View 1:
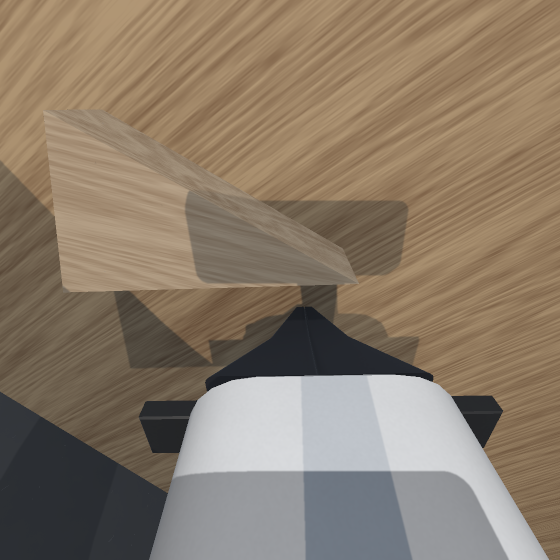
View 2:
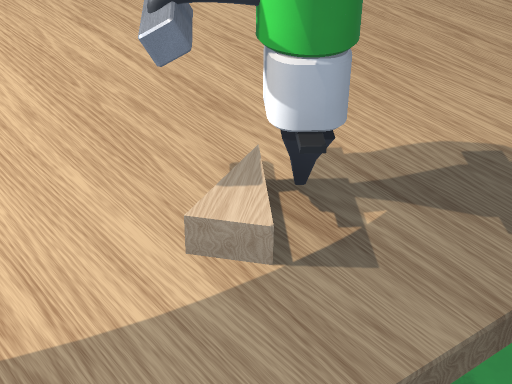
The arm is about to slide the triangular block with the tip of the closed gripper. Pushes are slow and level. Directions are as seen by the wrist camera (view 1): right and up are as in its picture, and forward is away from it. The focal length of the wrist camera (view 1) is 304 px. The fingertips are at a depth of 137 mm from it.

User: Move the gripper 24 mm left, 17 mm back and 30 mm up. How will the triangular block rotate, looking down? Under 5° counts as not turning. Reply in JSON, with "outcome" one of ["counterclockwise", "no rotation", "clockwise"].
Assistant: {"outcome": "counterclockwise"}

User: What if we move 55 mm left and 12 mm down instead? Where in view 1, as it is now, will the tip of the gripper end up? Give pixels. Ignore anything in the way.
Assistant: (183, 339)

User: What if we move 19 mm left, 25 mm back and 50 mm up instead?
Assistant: (258, 184)

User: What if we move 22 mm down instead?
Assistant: (303, 362)

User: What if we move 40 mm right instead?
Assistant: (392, 312)
